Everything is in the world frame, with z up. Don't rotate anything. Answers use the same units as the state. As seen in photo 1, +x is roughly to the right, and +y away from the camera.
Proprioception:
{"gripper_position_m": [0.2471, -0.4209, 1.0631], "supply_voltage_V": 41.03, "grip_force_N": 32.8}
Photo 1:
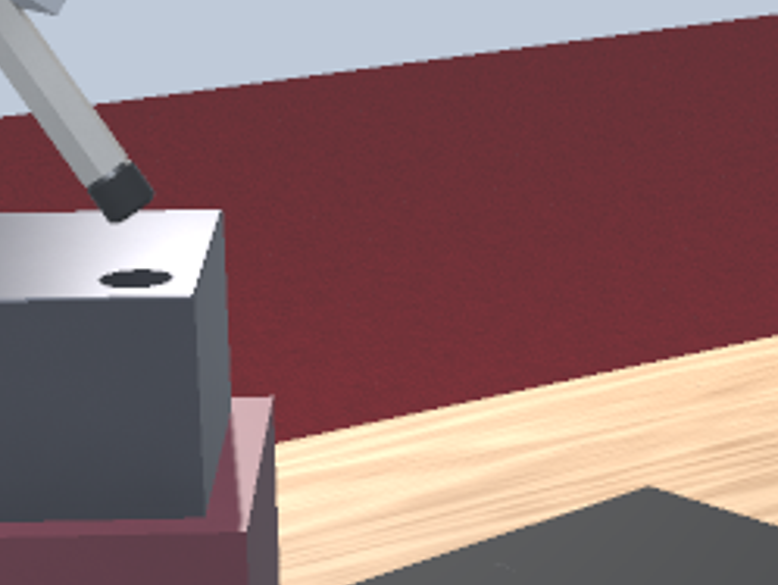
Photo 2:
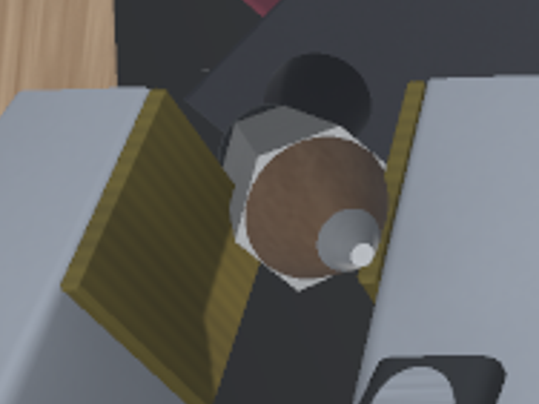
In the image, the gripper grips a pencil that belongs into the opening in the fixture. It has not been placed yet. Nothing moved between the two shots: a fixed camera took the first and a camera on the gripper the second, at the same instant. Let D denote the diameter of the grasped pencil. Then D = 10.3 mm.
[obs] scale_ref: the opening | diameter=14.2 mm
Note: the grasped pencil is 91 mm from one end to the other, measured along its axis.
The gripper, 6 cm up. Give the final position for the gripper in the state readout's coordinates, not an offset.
[0.2471, -0.4209, 1.1231]
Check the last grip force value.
32.8 N
